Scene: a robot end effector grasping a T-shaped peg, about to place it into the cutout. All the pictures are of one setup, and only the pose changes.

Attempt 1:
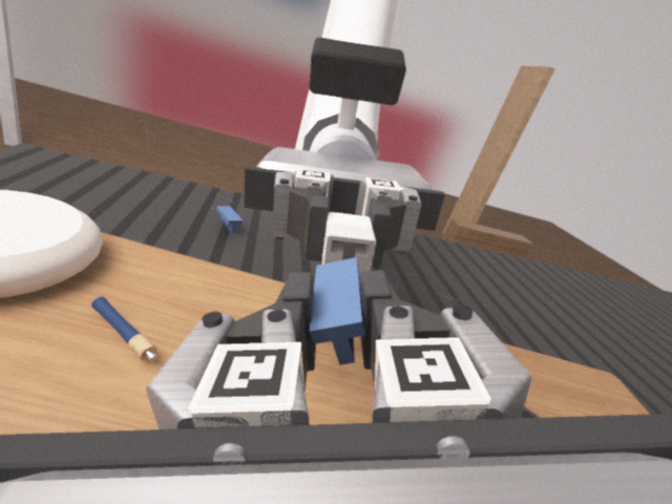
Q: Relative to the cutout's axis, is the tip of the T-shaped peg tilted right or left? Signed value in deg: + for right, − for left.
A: 1
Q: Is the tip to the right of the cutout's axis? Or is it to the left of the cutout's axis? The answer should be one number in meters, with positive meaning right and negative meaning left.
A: -0.003
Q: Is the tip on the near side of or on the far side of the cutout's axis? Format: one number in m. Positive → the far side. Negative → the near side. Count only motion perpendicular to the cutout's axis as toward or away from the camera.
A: 0.001
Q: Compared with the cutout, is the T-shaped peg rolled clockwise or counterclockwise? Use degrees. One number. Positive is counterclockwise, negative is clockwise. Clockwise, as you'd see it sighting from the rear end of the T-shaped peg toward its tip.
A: 21
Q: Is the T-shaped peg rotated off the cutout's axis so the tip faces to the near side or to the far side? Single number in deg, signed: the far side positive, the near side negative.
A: -3

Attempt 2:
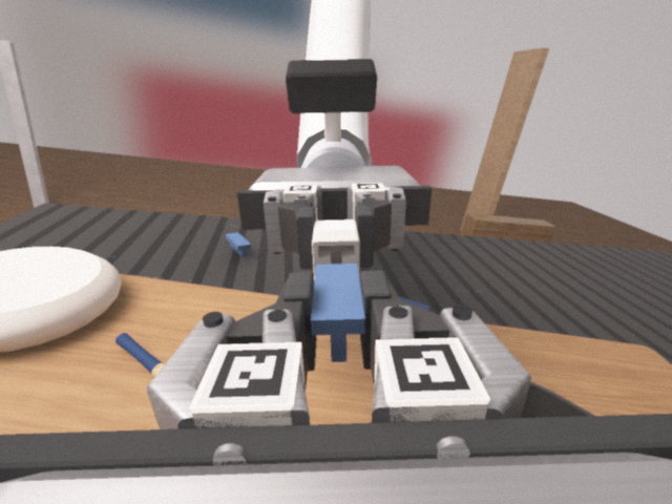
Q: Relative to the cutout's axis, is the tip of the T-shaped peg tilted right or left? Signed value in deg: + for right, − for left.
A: 0
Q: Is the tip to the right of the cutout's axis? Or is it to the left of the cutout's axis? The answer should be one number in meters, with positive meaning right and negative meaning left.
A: 0.000
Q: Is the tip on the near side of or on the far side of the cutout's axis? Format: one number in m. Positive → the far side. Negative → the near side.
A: 0.000
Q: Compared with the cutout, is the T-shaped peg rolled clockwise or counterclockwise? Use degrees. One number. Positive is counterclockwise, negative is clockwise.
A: 0
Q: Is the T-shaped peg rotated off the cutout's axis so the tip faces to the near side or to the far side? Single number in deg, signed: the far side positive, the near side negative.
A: 0

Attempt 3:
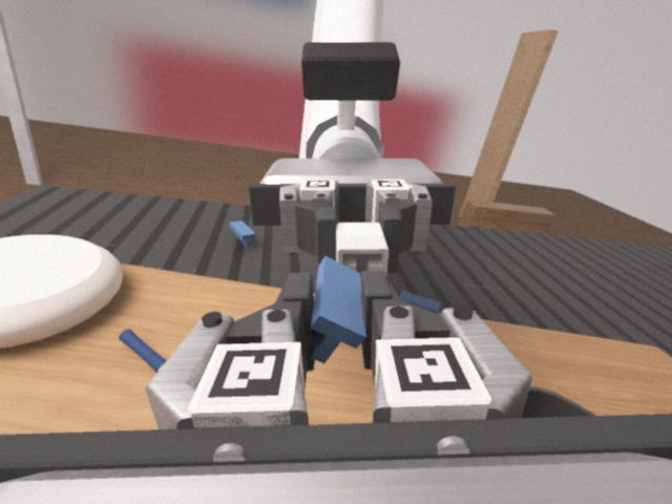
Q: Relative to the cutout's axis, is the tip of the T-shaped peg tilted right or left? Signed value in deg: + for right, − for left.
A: 2
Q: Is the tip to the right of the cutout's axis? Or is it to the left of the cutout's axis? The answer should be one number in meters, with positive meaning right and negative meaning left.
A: -0.011
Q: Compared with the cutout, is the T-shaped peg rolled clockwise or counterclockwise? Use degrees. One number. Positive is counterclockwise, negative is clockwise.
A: -30
